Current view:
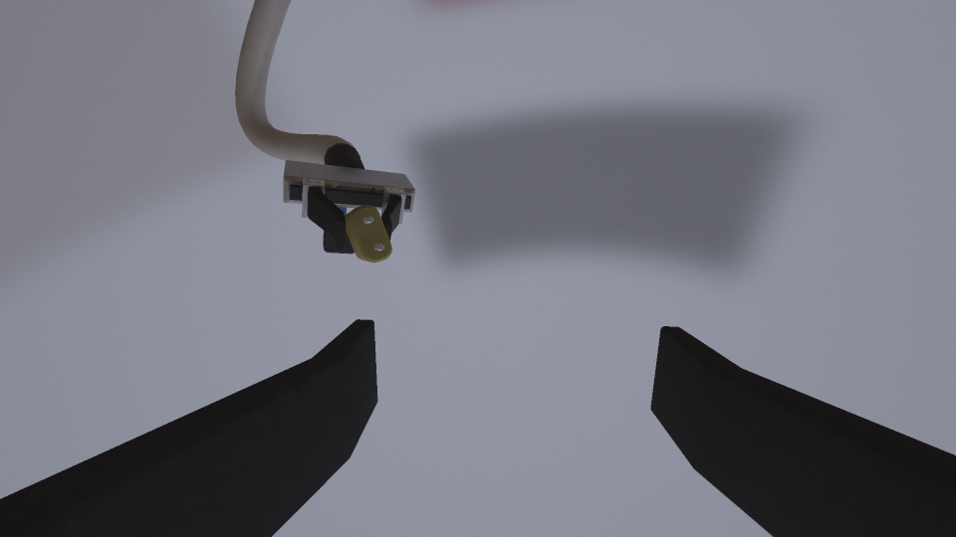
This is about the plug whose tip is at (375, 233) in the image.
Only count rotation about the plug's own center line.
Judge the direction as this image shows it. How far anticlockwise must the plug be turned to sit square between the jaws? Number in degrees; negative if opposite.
-23
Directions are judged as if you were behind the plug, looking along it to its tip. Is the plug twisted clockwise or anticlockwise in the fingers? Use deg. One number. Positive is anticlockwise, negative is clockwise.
-23
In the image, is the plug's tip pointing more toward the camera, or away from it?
Toward
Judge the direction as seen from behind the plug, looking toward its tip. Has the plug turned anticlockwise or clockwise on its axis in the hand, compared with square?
Clockwise
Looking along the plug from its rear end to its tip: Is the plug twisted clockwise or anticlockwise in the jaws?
Clockwise
